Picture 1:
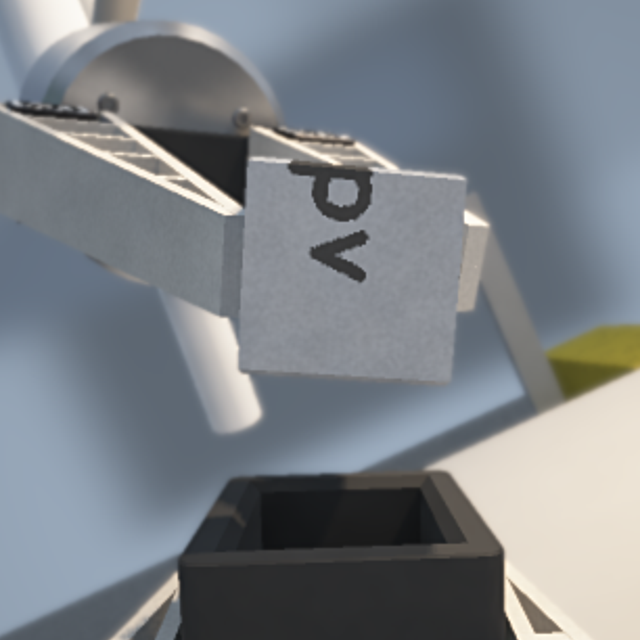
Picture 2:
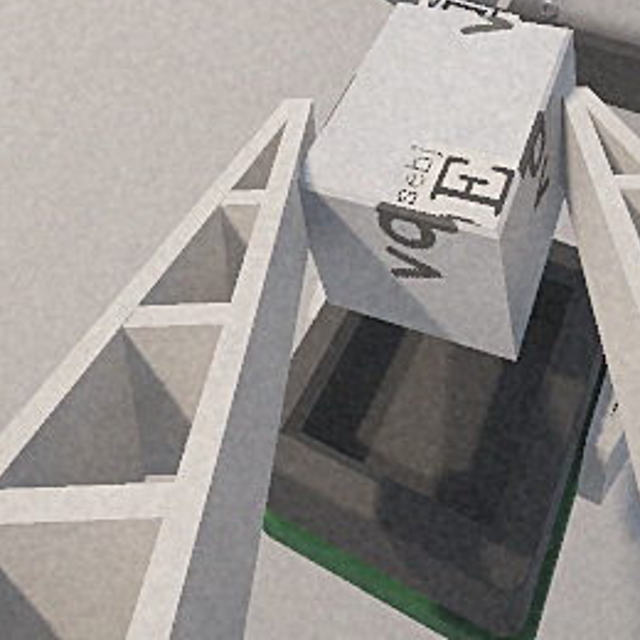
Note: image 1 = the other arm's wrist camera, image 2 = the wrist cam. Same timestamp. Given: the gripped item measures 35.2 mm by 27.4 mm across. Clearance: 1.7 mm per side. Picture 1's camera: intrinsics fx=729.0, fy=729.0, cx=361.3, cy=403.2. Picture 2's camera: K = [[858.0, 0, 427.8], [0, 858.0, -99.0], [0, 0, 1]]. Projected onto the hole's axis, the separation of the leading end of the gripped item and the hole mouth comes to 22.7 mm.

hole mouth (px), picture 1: (340, 506)
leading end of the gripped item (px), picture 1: (336, 372)
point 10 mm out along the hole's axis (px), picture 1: (338, 446)
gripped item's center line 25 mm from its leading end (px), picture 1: (347, 204)
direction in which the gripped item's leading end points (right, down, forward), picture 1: [-0.07, 0.99, 0.09]
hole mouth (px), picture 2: (445, 348)
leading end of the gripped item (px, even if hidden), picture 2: (462, 223)
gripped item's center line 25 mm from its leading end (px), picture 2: (441, 108)
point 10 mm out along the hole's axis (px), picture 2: (444, 313)
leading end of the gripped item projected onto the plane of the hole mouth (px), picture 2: (463, 308)
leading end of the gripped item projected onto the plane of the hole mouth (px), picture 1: (340, 518)

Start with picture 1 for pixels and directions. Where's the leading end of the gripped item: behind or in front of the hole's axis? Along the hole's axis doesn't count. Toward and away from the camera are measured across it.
in front

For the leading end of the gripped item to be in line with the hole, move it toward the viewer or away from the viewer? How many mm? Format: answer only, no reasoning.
away, 7.3 mm

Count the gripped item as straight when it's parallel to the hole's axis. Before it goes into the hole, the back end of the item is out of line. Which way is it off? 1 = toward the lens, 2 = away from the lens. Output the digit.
2

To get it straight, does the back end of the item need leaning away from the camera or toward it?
Toward the camera

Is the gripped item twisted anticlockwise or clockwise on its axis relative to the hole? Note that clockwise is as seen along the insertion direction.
anticlockwise

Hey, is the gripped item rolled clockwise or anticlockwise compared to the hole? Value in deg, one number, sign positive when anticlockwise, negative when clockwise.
3

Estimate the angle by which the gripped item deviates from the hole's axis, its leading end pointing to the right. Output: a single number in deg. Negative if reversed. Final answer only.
-5

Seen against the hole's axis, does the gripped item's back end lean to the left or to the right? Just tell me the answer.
right

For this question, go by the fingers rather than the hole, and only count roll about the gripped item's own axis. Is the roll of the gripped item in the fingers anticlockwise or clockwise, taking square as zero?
clockwise
